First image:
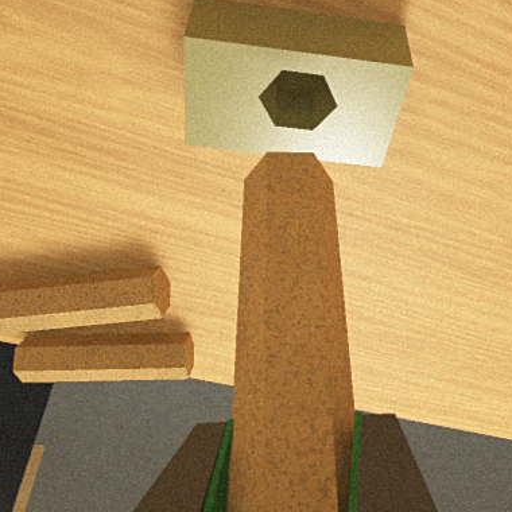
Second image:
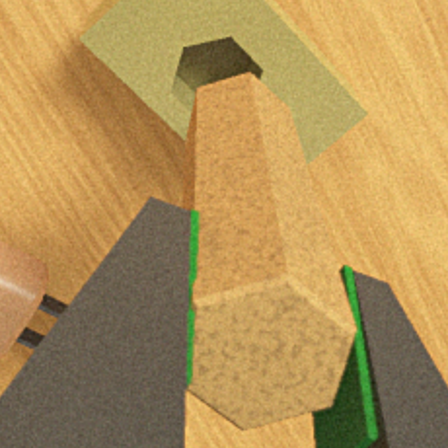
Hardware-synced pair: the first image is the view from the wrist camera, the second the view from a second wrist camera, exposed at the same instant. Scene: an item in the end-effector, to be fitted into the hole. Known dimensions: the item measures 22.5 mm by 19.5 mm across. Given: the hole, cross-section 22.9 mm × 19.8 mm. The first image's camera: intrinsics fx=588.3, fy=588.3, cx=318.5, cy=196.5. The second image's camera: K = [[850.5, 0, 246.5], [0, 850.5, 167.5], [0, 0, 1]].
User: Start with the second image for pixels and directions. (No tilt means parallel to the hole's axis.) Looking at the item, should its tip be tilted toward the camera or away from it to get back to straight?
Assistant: toward

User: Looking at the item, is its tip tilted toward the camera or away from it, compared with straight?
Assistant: away

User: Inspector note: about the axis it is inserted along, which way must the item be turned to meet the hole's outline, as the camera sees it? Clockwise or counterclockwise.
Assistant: clockwise

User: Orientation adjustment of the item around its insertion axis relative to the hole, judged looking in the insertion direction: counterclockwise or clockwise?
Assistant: clockwise

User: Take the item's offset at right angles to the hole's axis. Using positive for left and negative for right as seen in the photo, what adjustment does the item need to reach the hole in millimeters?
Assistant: +3.1 mm

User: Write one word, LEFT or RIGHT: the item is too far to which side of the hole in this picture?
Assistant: RIGHT

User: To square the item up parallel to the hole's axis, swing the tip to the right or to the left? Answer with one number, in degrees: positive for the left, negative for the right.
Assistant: 1

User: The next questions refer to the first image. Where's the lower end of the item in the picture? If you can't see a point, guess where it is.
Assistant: (288, 178)

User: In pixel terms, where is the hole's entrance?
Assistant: (298, 101)

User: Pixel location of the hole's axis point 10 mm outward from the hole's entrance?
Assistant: (297, 123)

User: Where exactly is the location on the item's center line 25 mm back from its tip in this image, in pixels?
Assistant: (290, 257)

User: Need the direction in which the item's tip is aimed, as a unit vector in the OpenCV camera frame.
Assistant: [-0.05, -0.73, 0.69]

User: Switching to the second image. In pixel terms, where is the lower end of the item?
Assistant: (237, 122)

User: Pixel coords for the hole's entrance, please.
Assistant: (216, 81)

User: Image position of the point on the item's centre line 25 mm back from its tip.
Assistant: (242, 167)

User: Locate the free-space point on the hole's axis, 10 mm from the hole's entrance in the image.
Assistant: (218, 95)

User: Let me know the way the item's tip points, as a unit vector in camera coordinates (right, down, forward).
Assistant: [-0.05, -0.38, 0.92]

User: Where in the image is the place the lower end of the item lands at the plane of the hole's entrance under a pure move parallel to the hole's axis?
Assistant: (229, 78)

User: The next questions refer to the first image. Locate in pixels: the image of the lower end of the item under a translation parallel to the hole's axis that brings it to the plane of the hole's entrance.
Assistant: (291, 108)

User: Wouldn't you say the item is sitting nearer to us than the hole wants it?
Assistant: No

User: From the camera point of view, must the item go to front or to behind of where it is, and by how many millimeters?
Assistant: To front, 2.5 mm
